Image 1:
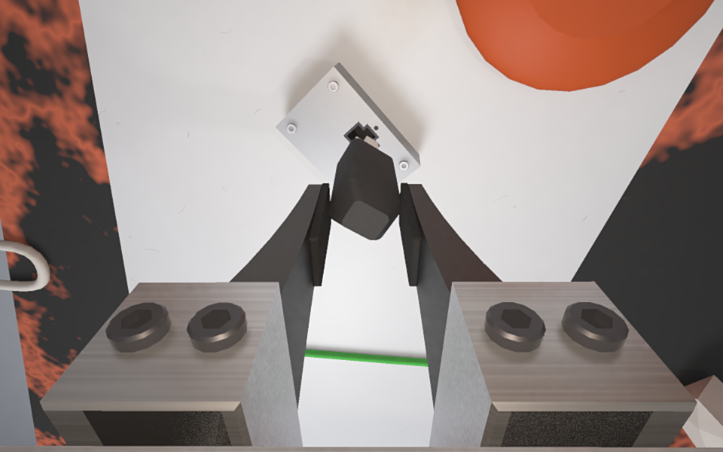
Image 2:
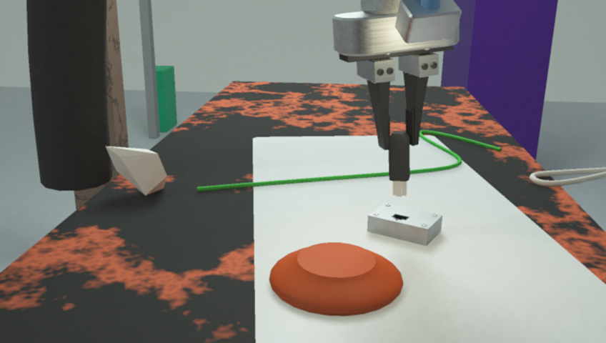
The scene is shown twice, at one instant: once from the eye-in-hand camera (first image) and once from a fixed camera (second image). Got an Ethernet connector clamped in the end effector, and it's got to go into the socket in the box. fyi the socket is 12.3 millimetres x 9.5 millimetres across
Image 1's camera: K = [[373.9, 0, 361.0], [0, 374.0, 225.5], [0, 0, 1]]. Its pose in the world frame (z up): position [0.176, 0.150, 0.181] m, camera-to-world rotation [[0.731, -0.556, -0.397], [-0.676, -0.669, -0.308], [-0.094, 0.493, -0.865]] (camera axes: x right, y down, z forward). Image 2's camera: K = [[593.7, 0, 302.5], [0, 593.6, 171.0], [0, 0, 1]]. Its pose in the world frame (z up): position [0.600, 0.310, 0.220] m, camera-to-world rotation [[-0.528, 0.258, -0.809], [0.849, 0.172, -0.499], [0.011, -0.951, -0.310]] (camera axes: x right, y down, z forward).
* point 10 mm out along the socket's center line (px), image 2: x=401, y=206
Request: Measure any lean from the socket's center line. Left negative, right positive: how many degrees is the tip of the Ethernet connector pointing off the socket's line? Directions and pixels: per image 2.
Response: 5°
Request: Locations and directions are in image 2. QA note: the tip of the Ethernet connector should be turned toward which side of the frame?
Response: Left
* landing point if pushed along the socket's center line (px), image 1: x=369, y=134
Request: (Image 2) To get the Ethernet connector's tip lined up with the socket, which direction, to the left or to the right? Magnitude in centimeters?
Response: right, 0.17 cm
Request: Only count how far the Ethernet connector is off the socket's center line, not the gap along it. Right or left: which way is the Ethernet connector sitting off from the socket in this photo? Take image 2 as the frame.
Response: left
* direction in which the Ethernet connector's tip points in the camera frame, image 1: [0.01, -0.50, 0.87]
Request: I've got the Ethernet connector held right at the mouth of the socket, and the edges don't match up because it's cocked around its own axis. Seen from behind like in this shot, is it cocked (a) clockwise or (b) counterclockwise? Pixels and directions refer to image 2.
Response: b
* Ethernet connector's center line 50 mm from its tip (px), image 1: x=365, y=208
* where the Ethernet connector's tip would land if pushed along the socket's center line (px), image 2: x=398, y=218
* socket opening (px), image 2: x=400, y=216
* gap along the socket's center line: 2.30 cm
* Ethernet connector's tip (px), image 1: x=364, y=150
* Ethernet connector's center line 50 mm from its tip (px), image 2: x=398, y=140
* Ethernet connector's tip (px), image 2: x=399, y=194
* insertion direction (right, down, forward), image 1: [0.09, -0.49, 0.86]
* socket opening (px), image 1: x=361, y=140
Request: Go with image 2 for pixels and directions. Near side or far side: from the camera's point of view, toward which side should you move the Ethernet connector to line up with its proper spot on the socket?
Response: Far side
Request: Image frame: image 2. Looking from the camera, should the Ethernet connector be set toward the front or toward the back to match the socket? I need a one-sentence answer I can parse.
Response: It should be set toward the back.
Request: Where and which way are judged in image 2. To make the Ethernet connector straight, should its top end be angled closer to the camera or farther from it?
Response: It should be angled farther from the camera.
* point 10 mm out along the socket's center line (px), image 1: x=359, y=147
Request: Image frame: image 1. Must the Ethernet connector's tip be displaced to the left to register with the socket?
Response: yes
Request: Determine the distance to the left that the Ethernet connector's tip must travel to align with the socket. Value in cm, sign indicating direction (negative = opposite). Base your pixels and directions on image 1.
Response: 0.24
